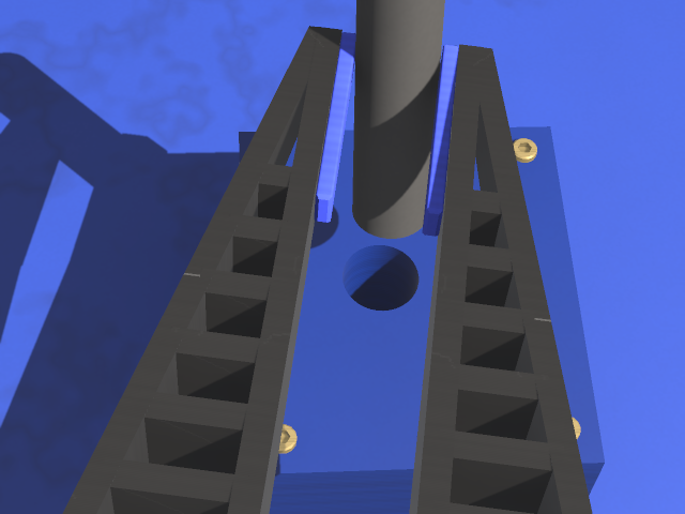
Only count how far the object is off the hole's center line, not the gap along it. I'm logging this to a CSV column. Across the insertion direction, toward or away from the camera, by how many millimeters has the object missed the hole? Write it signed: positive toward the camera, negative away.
-1.3
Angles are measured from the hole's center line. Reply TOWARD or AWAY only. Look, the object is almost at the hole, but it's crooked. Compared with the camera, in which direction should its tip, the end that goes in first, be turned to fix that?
AWAY
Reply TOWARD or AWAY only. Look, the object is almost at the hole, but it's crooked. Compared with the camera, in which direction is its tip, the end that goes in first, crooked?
TOWARD
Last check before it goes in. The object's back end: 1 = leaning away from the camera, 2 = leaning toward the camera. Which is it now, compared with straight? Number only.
1
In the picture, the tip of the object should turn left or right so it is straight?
left
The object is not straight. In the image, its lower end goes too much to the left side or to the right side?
right
